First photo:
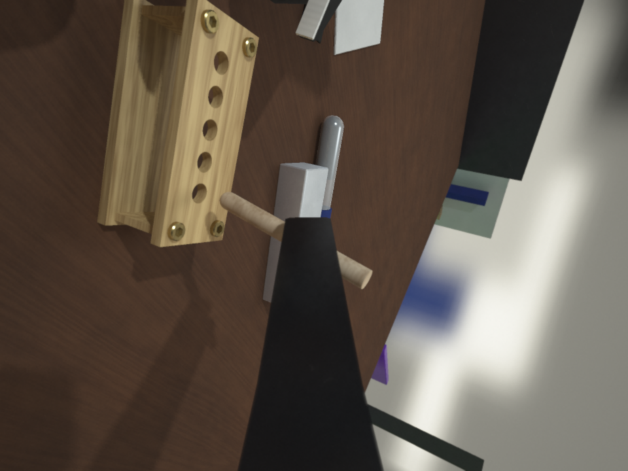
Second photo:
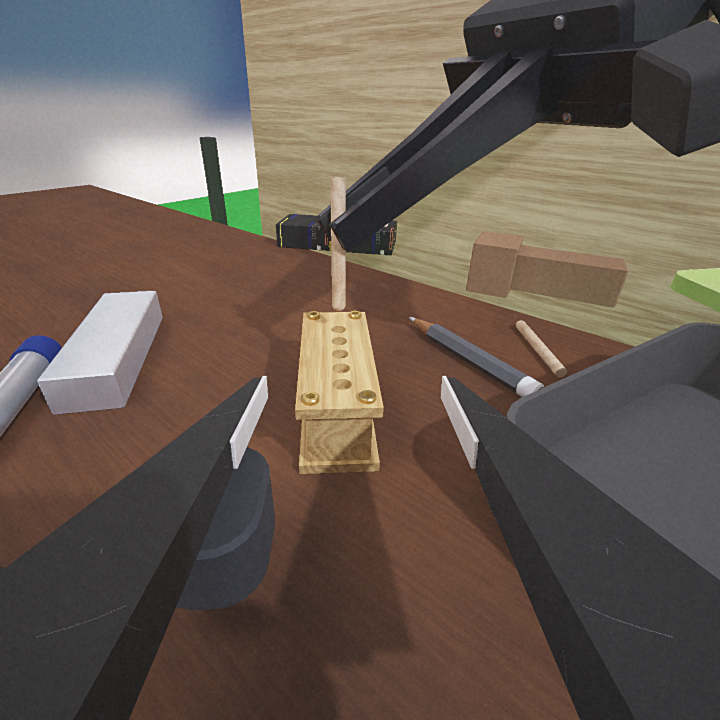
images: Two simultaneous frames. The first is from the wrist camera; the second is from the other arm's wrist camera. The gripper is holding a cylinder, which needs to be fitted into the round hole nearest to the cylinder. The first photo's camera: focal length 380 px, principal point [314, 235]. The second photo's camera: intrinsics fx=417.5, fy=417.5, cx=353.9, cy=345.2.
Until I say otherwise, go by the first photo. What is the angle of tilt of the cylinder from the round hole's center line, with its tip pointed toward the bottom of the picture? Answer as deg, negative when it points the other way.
-11

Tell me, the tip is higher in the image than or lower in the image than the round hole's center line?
Higher

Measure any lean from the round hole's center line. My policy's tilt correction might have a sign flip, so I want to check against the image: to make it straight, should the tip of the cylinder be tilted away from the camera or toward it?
The tip should be tilted away from the camera.
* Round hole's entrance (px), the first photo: [199, 193]
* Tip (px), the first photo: [222, 197]
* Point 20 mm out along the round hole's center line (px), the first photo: [243, 206]
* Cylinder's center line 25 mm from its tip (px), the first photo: [277, 228]
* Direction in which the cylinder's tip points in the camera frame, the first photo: [-0.81, -0.45, 0.36]
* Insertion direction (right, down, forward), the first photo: [-0.87, -0.27, 0.41]
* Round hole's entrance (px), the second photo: [338, 329]
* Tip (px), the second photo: [338, 310]
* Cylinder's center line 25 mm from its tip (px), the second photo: [338, 257]
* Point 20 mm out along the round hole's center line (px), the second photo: [338, 291]
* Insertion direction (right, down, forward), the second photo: [-0.02, 0.86, 0.51]
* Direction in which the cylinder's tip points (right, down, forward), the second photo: [-0.01, 0.94, 0.33]
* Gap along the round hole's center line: 1.1 cm
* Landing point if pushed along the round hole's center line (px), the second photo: [338, 330]
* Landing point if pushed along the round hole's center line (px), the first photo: [199, 190]

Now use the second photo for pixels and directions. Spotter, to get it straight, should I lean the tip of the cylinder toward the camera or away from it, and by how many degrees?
Away from the camera, 11°
